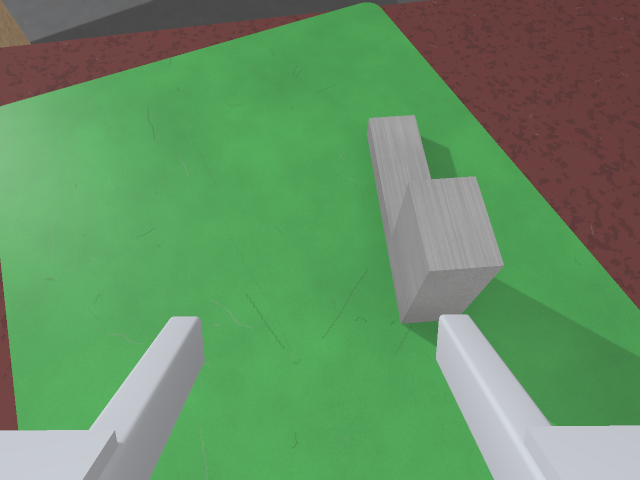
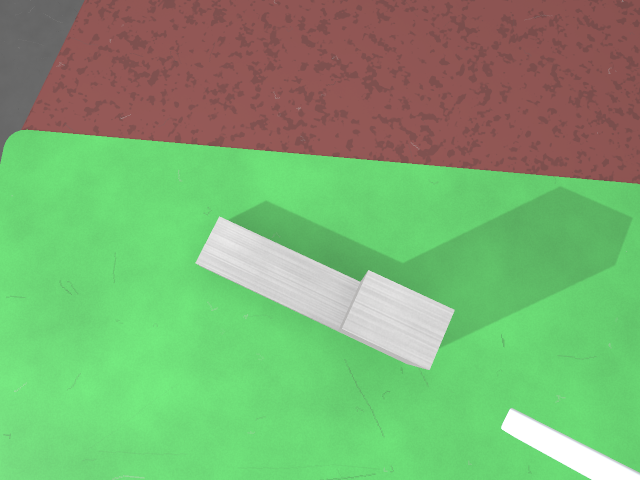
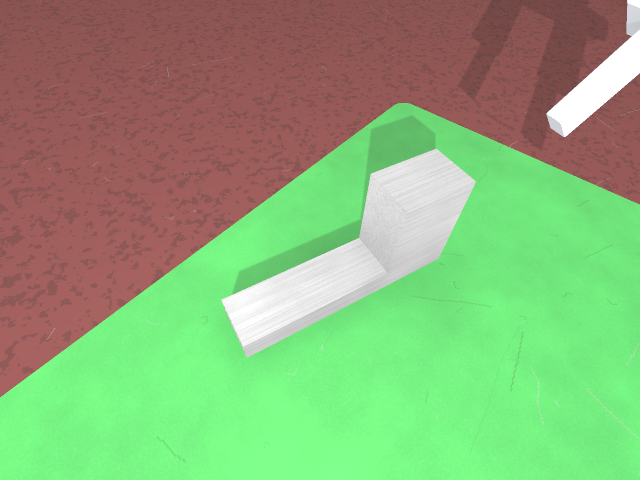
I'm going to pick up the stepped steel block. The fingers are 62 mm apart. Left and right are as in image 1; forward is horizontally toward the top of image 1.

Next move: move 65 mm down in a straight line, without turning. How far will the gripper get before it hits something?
All the way
